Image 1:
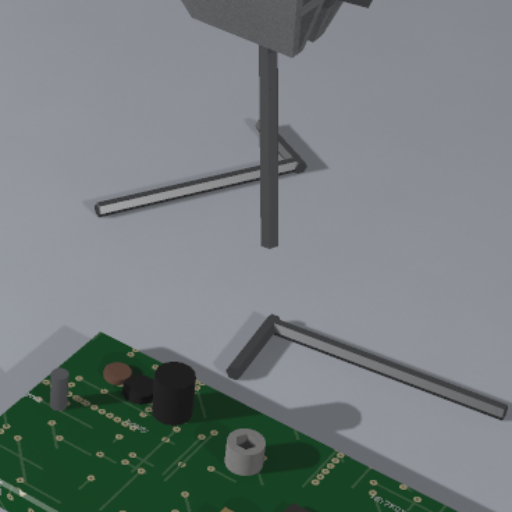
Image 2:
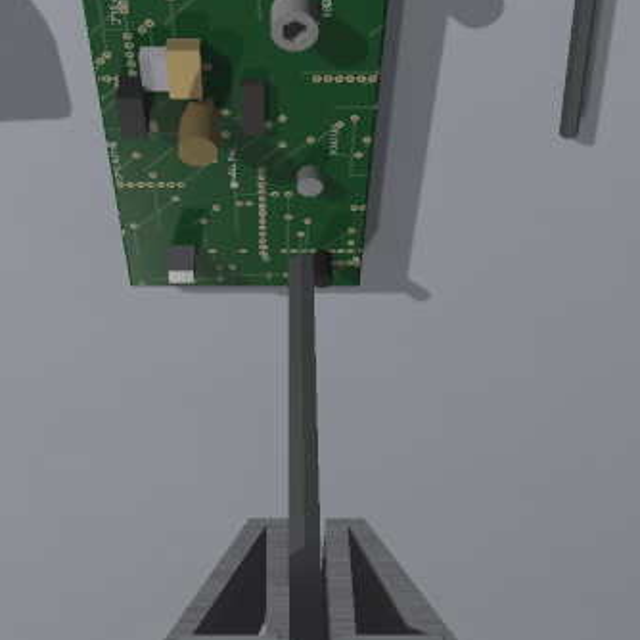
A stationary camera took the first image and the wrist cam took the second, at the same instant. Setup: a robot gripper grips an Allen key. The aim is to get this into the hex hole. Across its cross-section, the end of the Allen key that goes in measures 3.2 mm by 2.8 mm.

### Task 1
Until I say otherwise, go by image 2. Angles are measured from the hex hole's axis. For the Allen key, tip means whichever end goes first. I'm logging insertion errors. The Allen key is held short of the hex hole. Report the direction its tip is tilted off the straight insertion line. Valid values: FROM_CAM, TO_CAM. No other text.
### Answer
FROM_CAM
